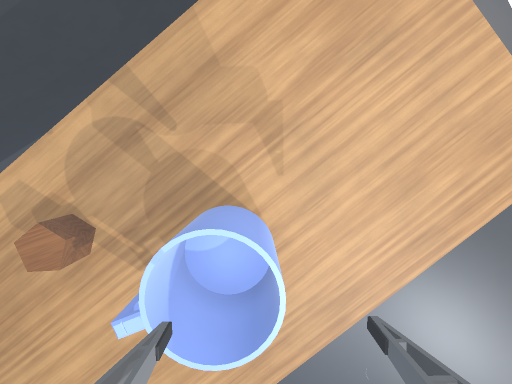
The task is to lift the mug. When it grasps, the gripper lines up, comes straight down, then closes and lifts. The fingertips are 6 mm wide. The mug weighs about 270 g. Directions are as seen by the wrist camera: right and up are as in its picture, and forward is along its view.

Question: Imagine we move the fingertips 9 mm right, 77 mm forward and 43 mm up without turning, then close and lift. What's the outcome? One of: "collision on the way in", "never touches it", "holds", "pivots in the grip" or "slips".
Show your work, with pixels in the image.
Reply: Open fingertips: (215, 220) and (339, 216)
Their height above the table: 57 mm
Way in: a finger hits the mug at (203, 230).
Answer: collision on the way in

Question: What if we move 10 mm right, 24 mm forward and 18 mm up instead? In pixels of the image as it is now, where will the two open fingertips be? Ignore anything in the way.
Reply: (203, 275) and (368, 270)

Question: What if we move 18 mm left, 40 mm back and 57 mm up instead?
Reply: (81, 211) and (359, 203)

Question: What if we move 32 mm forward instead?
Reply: (188, 301) and (345, 297)

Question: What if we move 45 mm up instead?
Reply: (172, 230) and (367, 225)

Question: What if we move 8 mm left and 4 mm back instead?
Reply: (151, 331) and (351, 326)

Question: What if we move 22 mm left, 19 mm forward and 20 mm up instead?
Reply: (141, 274) and (312, 269)

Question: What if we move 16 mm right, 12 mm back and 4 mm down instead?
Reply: (202, 349) and (416, 343)
